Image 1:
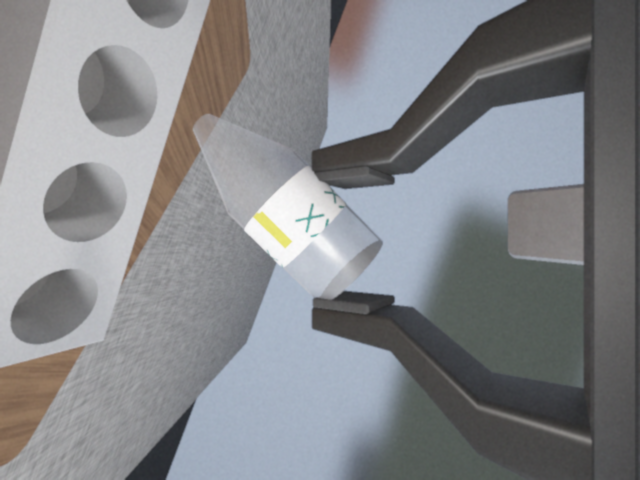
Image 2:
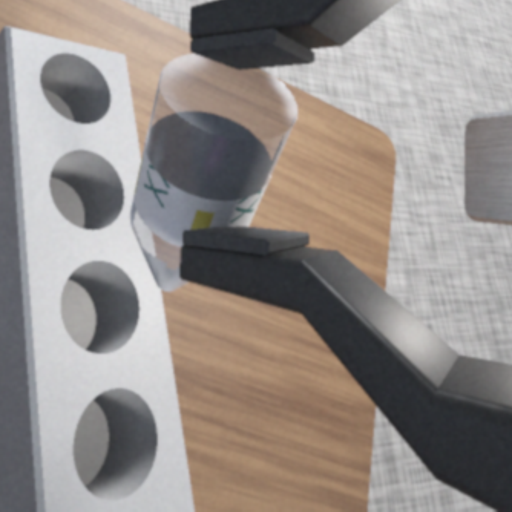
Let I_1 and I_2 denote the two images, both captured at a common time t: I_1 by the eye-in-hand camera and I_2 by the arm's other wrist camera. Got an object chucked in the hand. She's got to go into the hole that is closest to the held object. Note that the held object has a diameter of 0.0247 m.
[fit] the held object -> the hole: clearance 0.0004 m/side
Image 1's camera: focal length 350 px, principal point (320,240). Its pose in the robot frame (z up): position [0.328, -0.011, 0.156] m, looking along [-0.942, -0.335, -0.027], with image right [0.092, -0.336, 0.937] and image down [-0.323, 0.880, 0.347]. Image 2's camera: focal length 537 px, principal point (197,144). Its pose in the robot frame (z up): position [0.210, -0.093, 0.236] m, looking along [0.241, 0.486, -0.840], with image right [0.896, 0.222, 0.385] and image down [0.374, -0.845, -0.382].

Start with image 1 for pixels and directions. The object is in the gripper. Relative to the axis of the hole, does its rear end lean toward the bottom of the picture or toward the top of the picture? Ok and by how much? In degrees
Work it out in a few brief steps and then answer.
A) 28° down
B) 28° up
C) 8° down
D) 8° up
Tip at (201,122)
50 mm back along its center line: (333,254)
If it were straight, that would be at (376,178)
The difference has a component of 92.3 px toward the bottom of the picture
At about 4.0 px/mm, that's 92.3 / 4.0 = 23.1 mm
Its rear end leans asin(23.1 / 50) = 28° that way, so its tip points toward the top of the picture
=> A
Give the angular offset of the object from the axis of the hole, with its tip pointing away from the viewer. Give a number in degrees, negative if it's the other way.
-17
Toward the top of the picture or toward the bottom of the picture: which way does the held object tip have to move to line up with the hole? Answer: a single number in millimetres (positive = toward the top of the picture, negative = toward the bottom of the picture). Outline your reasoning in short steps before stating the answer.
Tip at (201,122), hole at (121,93)
Gap along the axis ≈ 30.9 mm
Pushed straight in, it lands at (121,96)
Its miss has a component of 3.1 px toward the bottom of the picture
Scale that way ≈ 3.51 px/mm
Offset = 3.1 / 3.51 = 0.9 mm
=> +0.9
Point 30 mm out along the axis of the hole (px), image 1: (200,118)
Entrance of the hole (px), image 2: (102,305)
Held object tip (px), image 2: (167,280)
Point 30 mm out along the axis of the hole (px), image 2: (166,284)
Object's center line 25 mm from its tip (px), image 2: (189,212)
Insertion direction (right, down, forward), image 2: [-0.64, 0.37, 0.68]
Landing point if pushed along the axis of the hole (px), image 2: (101,302)
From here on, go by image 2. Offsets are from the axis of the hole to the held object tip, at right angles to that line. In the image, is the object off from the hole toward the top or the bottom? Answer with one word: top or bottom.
top
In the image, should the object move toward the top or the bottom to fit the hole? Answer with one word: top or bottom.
bottom
